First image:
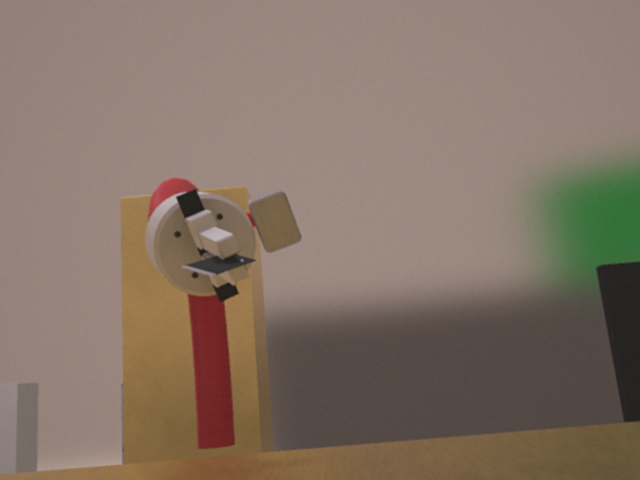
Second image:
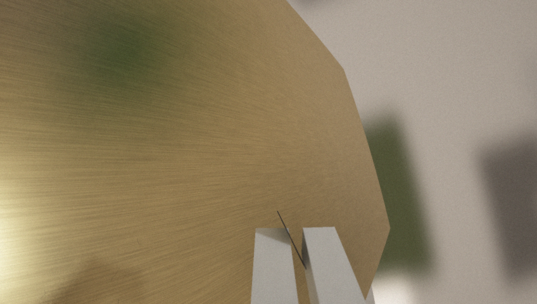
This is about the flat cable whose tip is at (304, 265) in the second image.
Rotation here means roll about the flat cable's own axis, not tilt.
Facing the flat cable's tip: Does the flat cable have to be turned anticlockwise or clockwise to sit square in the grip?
Anticlockwise
